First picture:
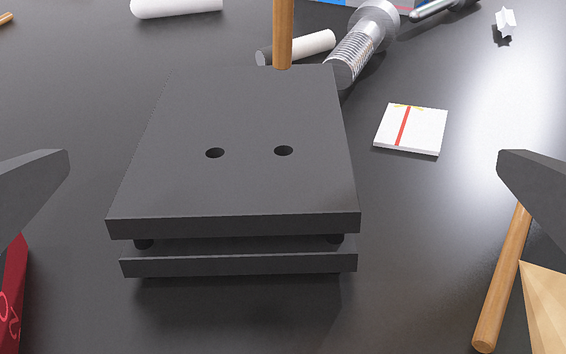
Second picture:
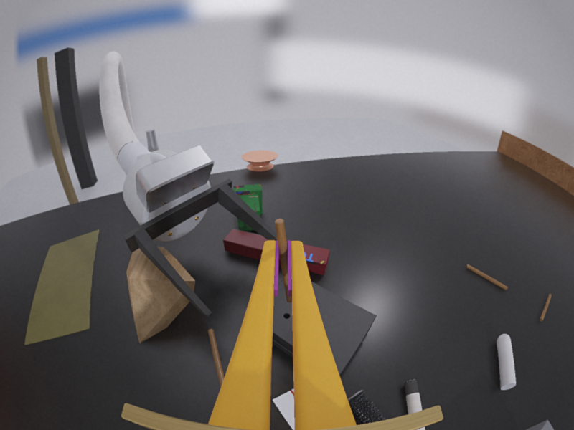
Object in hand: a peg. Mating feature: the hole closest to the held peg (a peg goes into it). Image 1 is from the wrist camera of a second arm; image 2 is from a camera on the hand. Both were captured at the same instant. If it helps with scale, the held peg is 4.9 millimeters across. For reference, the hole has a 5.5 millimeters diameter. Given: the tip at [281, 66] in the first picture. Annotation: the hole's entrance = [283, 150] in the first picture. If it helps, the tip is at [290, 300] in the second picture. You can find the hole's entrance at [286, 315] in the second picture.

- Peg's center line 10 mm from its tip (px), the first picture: [282, 29]
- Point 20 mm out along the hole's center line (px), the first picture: [280, 85]
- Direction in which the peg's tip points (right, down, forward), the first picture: [-0.02, 0.75, 0.67]
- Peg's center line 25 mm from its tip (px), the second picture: [286, 276]
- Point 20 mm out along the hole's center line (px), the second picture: [287, 301]
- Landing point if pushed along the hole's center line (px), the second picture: [289, 318]
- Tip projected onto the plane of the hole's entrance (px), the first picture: [285, 144]
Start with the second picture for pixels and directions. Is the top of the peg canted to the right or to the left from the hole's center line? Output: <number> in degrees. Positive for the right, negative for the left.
-6.3
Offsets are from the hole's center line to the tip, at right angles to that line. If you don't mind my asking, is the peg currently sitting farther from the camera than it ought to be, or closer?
closer
